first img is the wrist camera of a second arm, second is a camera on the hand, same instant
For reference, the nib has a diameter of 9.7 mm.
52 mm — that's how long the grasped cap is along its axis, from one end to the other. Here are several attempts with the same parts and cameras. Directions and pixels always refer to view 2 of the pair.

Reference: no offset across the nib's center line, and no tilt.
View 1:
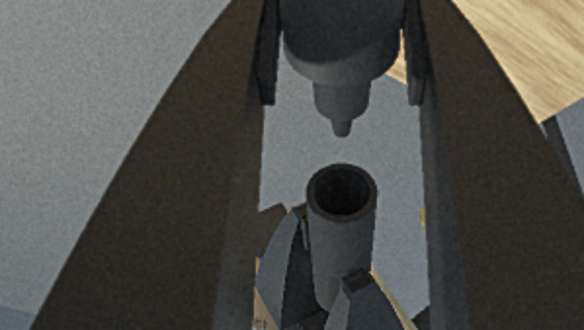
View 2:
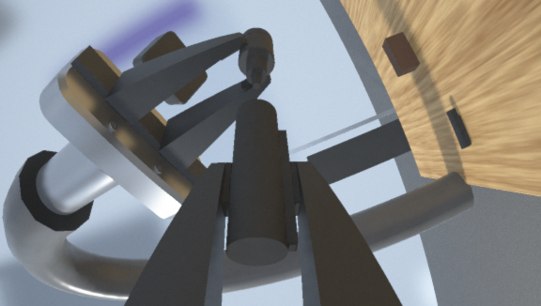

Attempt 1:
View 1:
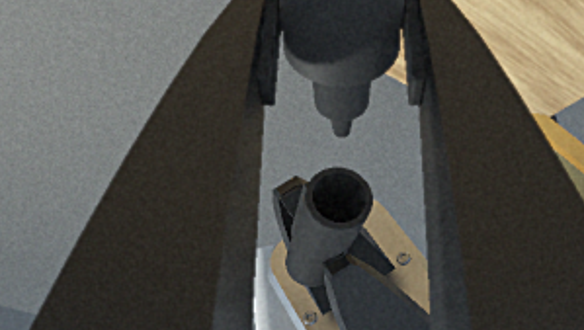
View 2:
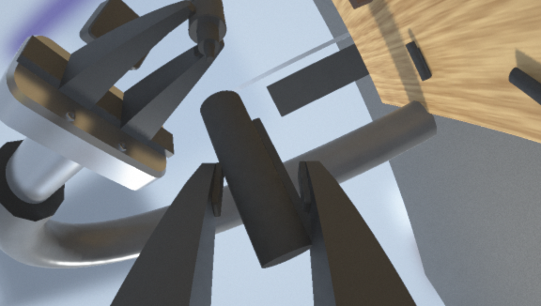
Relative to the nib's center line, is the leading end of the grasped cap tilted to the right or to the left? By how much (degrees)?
Left, 13 degrees

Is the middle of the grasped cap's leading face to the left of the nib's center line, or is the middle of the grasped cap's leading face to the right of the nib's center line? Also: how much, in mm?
Right, 1.8 mm

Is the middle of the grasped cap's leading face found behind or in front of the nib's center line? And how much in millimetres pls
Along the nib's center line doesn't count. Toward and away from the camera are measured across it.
In front, 0.6 mm

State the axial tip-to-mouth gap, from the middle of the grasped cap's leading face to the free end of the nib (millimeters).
25.3 mm

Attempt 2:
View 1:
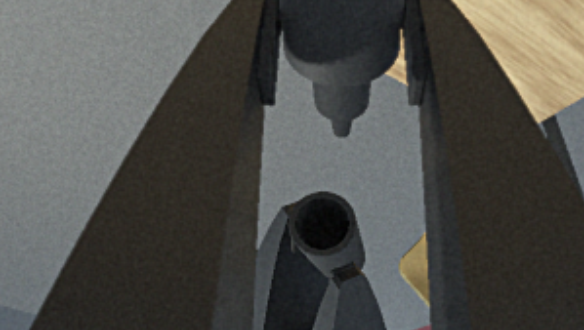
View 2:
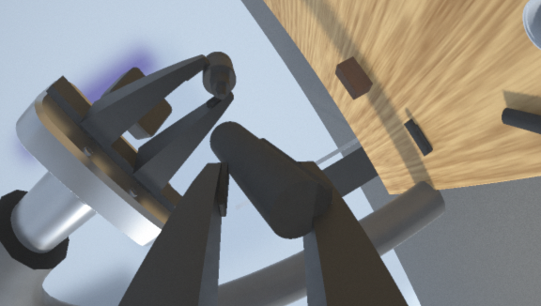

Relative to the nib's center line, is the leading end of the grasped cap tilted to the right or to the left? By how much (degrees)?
Left, 14 degrees

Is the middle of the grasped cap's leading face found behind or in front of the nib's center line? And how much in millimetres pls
Behind, 4.5 mm

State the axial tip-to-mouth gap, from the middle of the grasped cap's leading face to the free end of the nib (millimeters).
29.3 mm

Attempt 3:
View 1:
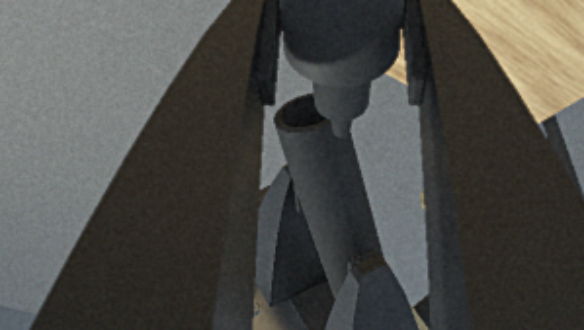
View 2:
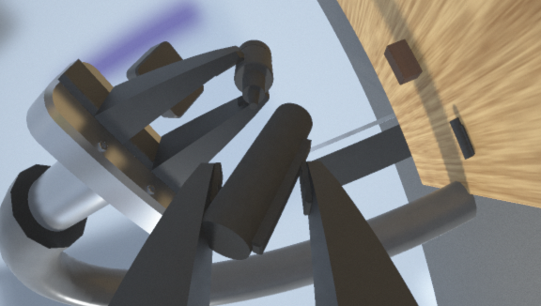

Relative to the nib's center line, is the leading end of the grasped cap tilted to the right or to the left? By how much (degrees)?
Right, 23 degrees

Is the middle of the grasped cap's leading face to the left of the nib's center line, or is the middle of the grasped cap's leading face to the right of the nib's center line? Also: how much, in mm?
Right, 13.7 mm

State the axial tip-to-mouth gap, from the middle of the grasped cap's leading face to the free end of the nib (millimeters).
9.6 mm

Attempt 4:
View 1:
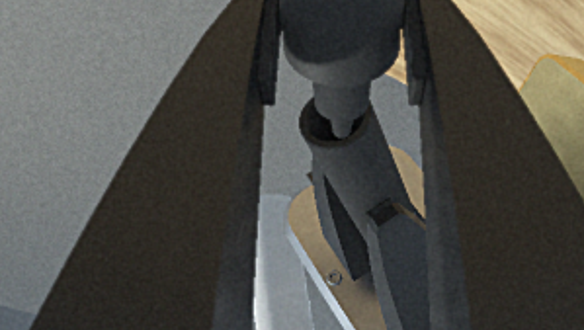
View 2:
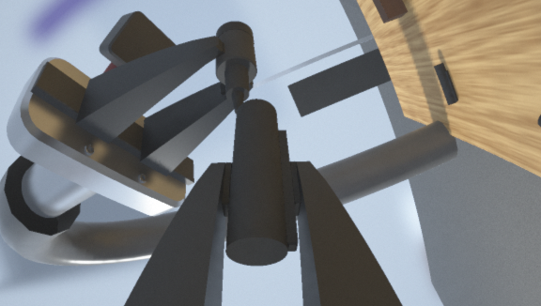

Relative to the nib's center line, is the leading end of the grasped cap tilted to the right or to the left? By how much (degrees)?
Right, 4 degrees

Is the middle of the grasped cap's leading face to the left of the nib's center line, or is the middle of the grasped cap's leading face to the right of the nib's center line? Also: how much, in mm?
Right, 6.2 mm

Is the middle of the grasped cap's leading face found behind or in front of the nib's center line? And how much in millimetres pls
In front, 2.0 mm

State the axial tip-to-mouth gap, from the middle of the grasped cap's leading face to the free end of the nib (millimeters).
3.9 mm

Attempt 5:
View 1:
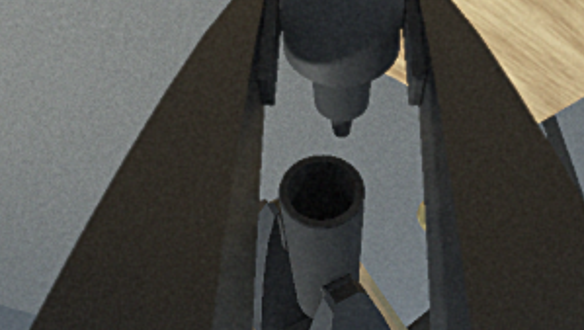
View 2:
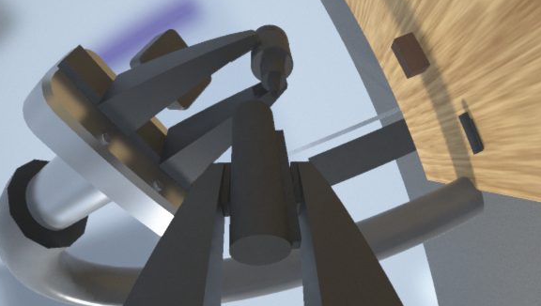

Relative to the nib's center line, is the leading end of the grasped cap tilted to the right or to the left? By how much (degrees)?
Left, 2 degrees

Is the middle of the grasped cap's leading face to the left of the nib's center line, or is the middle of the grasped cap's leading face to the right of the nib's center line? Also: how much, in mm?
Left, 7.8 mm

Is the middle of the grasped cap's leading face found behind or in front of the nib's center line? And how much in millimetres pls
Behind, 7.9 mm

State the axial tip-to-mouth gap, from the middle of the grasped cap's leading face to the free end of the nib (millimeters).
2.0 mm
